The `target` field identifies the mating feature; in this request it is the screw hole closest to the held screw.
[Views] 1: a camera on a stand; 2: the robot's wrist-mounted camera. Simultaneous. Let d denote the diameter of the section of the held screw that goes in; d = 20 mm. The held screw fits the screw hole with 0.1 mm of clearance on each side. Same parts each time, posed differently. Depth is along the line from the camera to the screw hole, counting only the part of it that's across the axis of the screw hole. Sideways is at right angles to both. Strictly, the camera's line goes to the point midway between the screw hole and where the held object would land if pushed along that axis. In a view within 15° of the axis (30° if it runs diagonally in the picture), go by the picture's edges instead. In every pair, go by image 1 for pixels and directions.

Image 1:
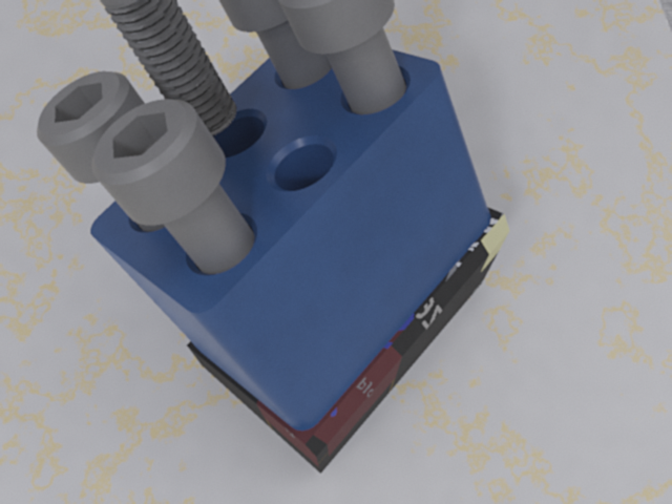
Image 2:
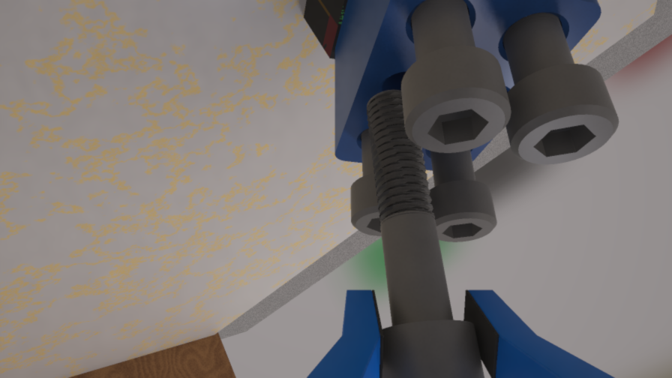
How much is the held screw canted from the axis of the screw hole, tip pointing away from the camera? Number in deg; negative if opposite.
3

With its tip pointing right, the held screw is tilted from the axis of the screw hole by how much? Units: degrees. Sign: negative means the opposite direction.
-1

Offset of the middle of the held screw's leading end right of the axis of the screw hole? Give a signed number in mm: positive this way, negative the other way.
-4
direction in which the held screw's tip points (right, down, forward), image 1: [0.32, 0.59, 0.74]

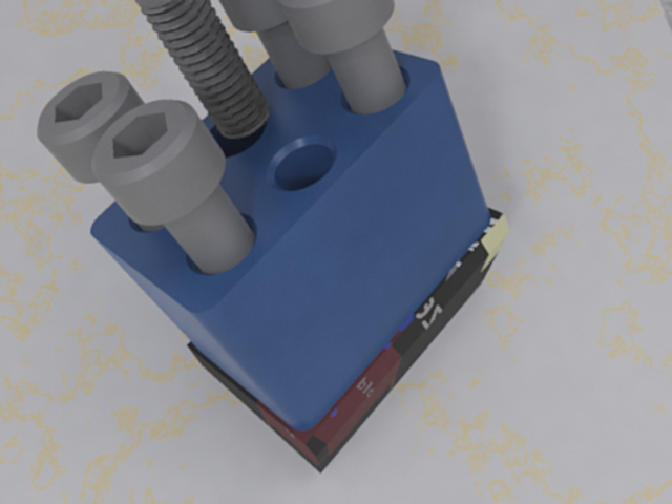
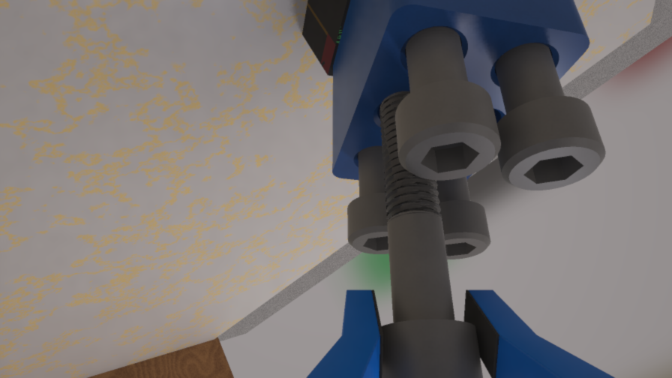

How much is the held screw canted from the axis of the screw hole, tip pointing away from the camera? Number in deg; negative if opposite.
0

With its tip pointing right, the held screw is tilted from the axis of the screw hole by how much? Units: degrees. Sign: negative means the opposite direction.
0

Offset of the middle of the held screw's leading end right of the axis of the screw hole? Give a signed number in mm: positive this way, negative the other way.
5
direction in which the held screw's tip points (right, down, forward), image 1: [0.36, 0.61, 0.71]

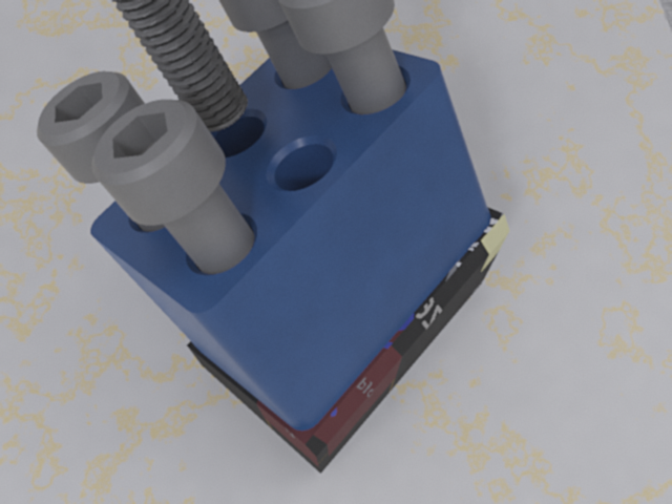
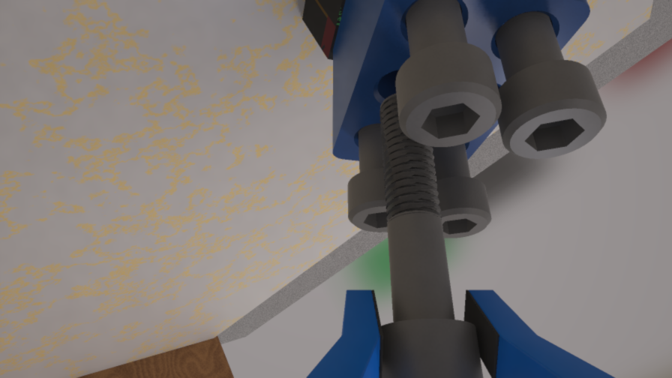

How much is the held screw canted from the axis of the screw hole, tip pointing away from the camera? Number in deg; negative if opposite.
0

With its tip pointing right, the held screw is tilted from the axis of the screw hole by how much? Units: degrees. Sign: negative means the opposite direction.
0

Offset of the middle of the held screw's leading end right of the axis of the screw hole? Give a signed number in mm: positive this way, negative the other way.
0
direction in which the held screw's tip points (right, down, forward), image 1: [0.36, 0.61, 0.71]
